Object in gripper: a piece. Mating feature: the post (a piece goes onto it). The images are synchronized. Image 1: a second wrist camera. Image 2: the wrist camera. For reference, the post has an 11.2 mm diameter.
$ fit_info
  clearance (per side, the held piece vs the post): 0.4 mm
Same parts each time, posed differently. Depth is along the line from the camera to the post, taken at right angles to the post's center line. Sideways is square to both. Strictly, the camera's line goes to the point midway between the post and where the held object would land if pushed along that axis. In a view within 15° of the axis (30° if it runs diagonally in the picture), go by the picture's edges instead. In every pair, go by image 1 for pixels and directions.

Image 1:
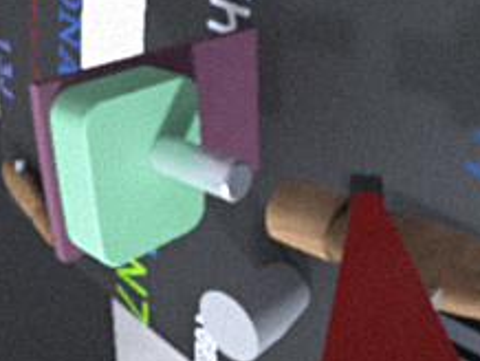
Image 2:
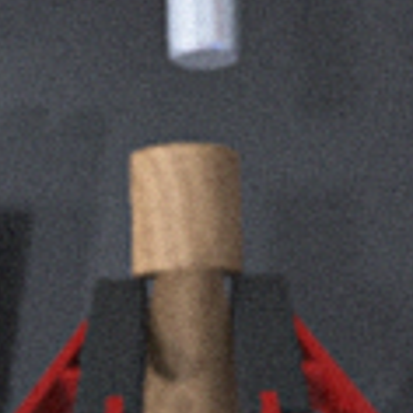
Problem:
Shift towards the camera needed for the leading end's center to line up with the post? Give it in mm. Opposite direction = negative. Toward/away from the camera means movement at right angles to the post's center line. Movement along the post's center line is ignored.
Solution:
3
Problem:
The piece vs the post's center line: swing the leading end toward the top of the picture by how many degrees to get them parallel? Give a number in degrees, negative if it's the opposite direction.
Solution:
0
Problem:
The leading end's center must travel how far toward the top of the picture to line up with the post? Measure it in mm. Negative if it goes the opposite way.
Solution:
2
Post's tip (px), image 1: (239, 181)
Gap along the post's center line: 15 mm

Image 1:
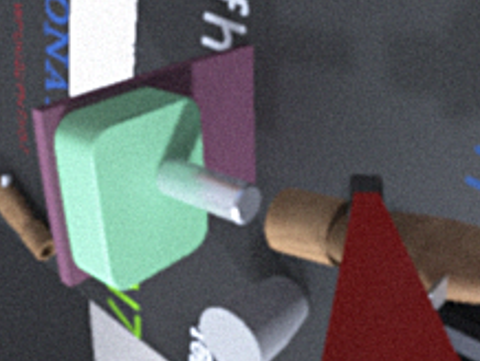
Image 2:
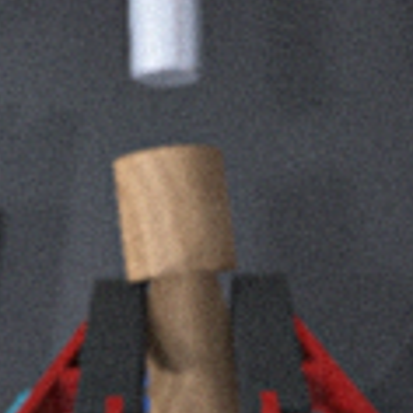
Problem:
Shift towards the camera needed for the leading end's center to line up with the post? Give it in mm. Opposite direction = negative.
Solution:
0
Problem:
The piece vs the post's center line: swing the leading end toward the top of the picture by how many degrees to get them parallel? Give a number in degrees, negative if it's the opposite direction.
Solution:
5
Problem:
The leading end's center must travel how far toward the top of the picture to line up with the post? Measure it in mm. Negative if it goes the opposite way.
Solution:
0
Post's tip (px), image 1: (248, 204)
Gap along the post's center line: 12 mm

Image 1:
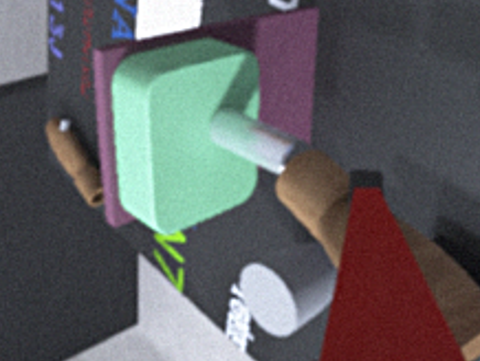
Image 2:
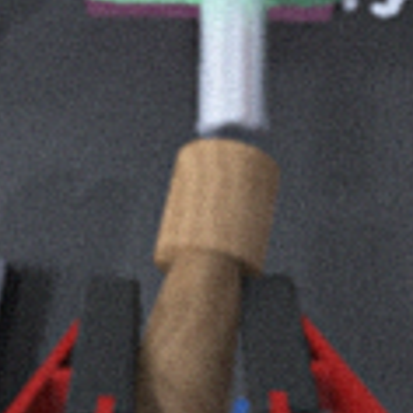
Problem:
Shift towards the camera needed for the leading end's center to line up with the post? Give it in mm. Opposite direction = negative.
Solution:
-4
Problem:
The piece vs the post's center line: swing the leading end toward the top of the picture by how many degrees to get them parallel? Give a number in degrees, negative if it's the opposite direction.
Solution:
-15
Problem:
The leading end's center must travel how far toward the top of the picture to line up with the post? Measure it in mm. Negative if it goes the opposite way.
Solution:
3
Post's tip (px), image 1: (297, 160)
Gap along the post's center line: 7 mm

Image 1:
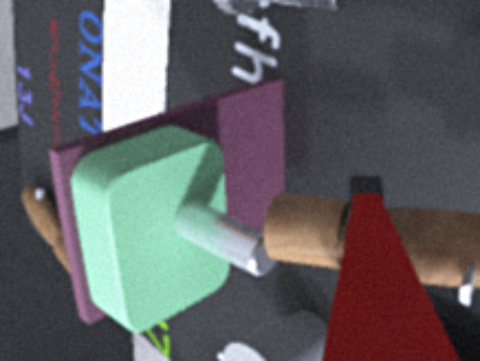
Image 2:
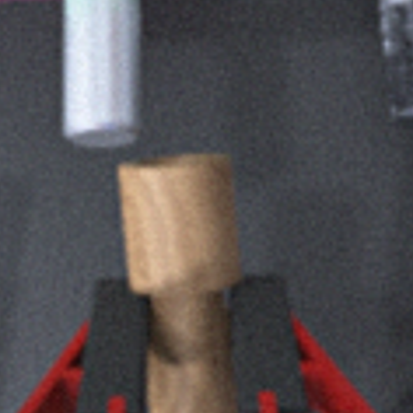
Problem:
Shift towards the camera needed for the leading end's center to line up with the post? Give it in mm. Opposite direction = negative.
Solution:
-7
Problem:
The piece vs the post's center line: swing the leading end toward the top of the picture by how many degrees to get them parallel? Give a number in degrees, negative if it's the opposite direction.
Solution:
15
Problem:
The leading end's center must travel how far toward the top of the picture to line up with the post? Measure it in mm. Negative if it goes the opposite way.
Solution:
-8
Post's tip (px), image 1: (266, 256)
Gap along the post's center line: 4 mm
